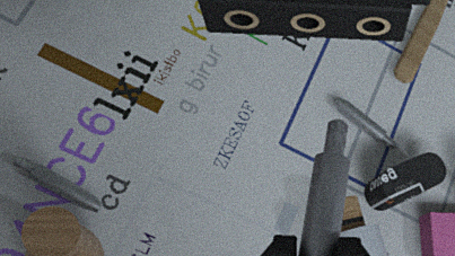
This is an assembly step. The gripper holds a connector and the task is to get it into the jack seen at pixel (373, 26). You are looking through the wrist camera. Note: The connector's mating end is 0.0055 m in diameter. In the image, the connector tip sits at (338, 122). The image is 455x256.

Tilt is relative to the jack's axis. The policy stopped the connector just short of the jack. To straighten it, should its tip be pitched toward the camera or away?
Its tip should be pitched toward the camera.

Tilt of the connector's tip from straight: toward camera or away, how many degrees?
Away, 6°

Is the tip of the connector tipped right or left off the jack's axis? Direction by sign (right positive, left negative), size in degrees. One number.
6

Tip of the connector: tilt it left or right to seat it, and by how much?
Left by 6°

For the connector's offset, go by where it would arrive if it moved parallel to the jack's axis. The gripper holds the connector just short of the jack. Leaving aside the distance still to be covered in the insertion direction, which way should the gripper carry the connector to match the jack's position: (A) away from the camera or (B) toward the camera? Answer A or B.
B

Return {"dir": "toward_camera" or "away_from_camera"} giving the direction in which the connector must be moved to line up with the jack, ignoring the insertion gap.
{"dir": "toward_camera"}
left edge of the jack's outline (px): (361, 26)
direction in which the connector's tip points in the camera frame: [0.13, -0.91, 0.39]
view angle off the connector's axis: 62°

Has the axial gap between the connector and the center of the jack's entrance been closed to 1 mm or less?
no
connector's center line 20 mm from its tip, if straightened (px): (336, 195)
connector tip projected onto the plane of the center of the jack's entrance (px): (340, 29)
